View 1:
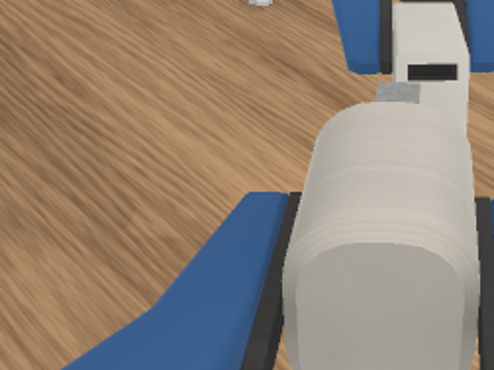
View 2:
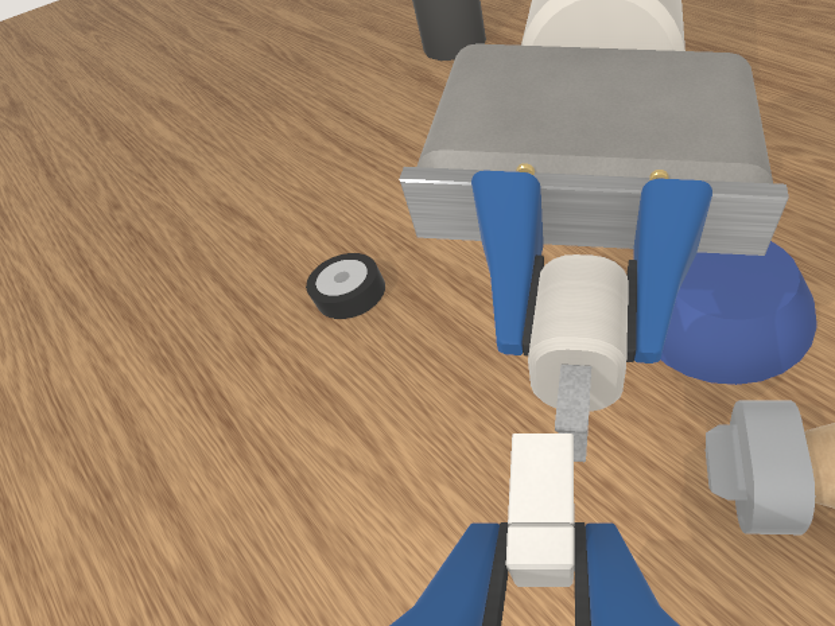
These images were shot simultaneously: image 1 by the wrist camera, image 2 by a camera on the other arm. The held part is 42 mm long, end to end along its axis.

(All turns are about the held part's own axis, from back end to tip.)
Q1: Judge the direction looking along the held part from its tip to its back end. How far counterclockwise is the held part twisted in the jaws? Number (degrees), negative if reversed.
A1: 0
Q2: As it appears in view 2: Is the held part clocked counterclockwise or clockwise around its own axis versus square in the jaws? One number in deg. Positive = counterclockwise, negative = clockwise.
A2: 0
